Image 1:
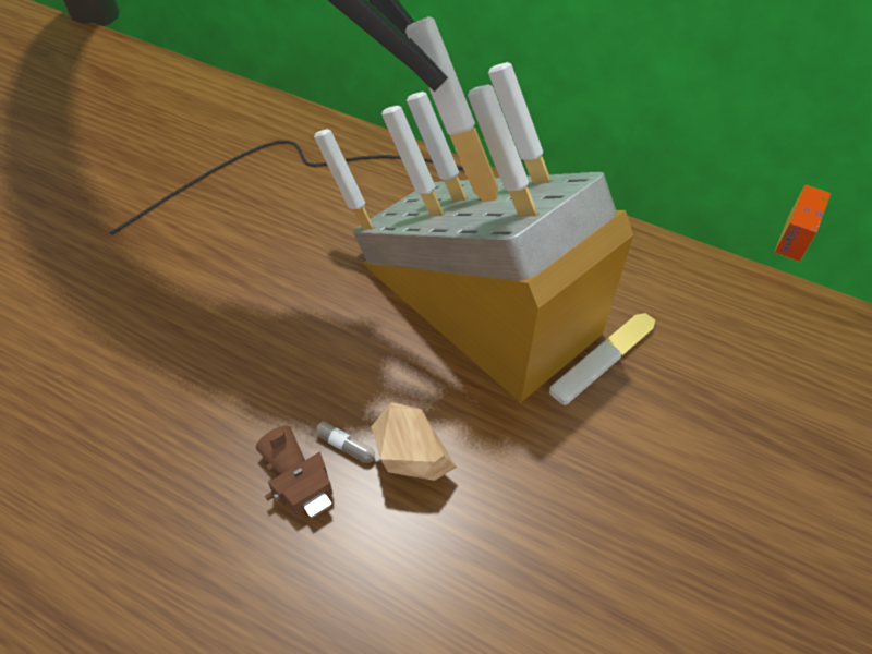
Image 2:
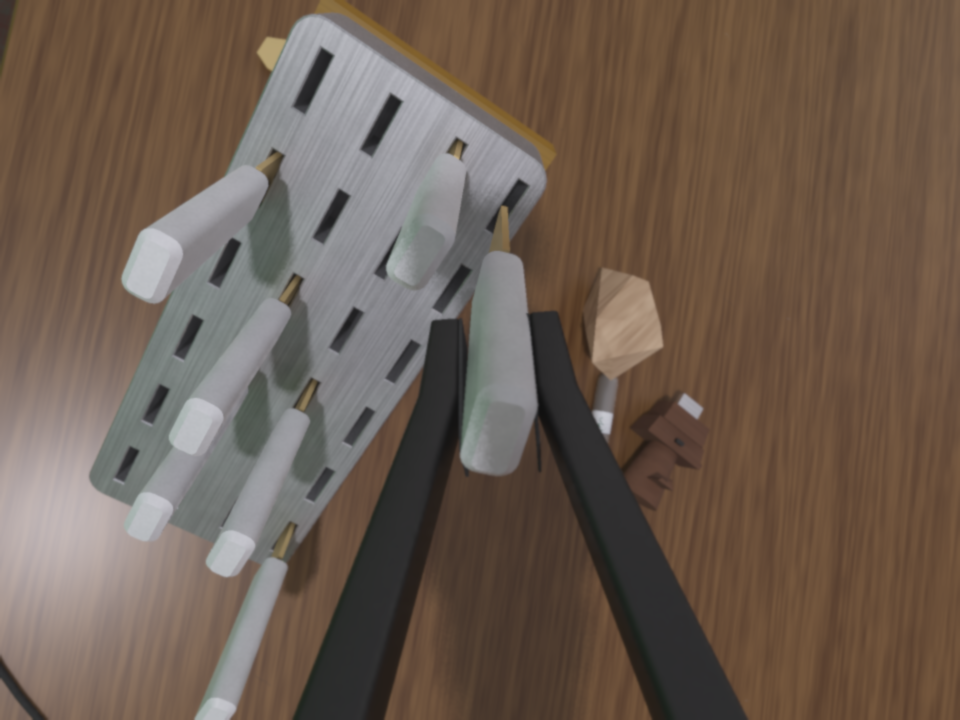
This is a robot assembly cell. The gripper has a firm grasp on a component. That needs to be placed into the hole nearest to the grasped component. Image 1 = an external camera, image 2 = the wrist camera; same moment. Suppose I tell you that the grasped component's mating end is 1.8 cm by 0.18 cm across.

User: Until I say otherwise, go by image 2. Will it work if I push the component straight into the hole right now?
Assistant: Not yet. Roll the component 19.0 deg clockwise, as seen from its tail end. Move the component 3.4 mm to the right. Then slide it straight in.

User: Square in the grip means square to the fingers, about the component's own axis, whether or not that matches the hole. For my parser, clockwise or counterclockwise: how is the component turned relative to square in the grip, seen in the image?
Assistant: clockwise

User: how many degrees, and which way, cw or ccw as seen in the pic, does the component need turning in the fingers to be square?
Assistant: 19.2° ccw
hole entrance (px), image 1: [501, 232]
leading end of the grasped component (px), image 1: [490, 200]
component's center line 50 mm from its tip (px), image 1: [460, 126]
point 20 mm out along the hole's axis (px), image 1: [489, 204]
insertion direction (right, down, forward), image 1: [0.39, 0.83, 0.39]
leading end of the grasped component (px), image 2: [496, 227]
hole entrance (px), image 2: [506, 208]
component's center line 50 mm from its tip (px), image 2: [497, 288]
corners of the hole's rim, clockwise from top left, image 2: [518, 179], [528, 186], [495, 235], [485, 229]
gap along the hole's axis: 21.0 mm
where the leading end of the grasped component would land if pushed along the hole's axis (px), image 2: [496, 208]
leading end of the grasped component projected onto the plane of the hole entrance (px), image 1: [502, 230]
